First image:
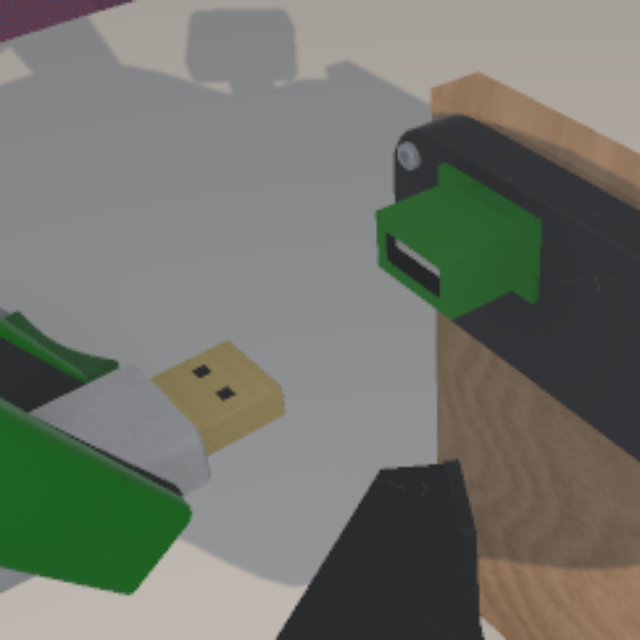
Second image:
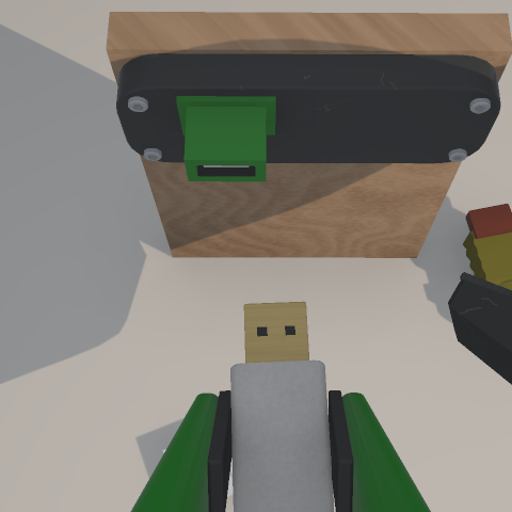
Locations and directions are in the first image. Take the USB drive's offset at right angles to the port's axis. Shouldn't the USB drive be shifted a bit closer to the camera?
No

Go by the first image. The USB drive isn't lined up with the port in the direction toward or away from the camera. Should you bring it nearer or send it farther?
Farther

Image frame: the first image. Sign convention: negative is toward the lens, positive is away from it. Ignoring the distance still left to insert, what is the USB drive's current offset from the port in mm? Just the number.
-9.6

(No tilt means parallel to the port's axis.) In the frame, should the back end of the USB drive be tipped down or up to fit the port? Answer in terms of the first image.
up

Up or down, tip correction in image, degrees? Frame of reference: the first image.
Down 2°

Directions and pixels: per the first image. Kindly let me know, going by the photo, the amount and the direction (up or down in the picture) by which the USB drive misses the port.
Down, 4.7 mm
